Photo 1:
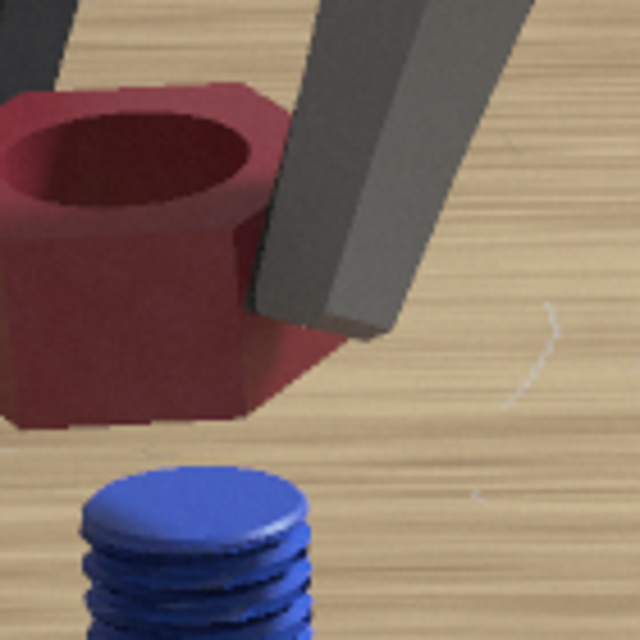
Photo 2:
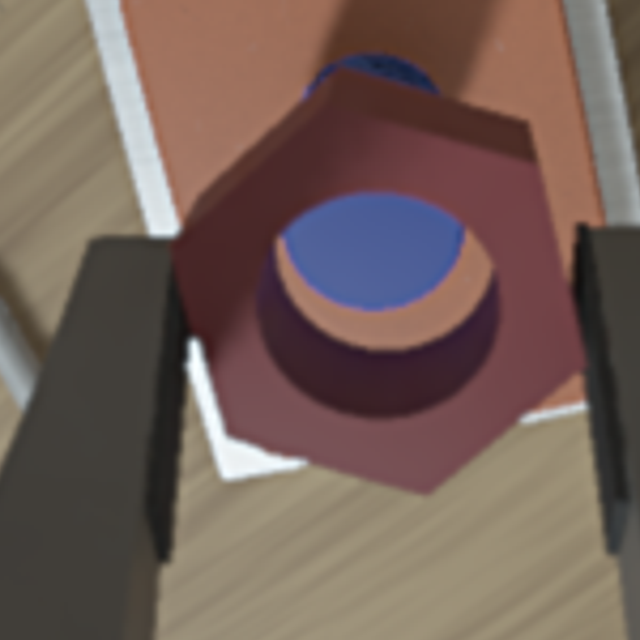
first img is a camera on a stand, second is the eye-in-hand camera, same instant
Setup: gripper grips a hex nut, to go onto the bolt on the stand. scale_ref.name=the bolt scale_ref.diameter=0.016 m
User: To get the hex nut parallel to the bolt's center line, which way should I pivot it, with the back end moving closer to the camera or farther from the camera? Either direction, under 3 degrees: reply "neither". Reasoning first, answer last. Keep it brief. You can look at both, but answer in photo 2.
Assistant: Leading end at (385, 248)
10 mm back along its center line: (380, 292)
If it were straight, that would be at (386, 303)
The difference has a component of 11.3 px closer to the camera
At about 12.8 px/mm, that's 11.3 / 12.8 = 0.9 mm
Its back end leans asin(0.9 / 10) = 5° that way, so its leading end points farther from the camera
So: Farther
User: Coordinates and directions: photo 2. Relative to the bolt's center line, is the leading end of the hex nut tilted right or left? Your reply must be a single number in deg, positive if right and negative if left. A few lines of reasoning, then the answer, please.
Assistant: Leading end at (385, 248)
10 mm back along its center line: (380, 292)
If it were straight, that would be at (386, 303)
The difference has a component of 6.5 px left
At about 14.35 px/mm, that's 6.5 / 14.35 = 0.5 mm
Its back end leans asin(0.5 / 10) = 3° that way, so its leading end points right
So: +3
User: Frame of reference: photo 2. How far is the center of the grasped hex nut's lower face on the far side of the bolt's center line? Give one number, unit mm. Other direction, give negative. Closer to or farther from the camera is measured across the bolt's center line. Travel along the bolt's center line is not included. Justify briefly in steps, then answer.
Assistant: Photo 2: leading end at (385, 248), bolt at (374, 232)
Photo 1: leading end at (140, 346), bolt at (194, 501)
Let g be the gap along the axis, d the offset away from photo 2's camera, and s the offset to the right in photo 2
s ≈ 0.9 mm
In photo 2 it looks 1.3 mm out along the axis: 0.38 g + 0.92 d - 0.01 s = 1.3
In photo 1 it looks 10.6 mm out along the axis: 0.94 g + 0.24 d + 0.24 s = 10.6
Solving: g = 11.9 mm, d = -3.5 mm
So: -3.5
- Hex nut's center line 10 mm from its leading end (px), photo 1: (128, 209)
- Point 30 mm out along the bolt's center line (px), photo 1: (175, 77)
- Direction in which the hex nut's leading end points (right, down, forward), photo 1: [0.02, 0.91, 0.41]
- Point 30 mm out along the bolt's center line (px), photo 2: (375, 402)
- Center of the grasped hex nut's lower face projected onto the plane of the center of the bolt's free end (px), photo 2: (384, 193)
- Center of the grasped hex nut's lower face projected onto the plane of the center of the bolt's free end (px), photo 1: (148, 513)
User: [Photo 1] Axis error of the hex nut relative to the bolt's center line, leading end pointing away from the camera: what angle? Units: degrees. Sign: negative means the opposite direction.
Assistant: +5
